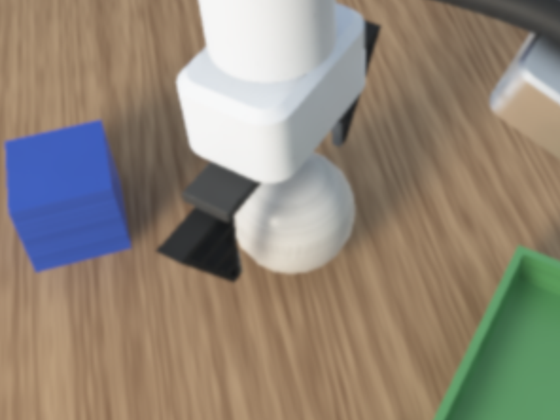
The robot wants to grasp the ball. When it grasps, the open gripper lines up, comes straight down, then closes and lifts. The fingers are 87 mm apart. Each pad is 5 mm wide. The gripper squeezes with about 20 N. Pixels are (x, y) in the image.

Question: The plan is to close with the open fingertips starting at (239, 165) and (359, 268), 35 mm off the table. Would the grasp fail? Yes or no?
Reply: No
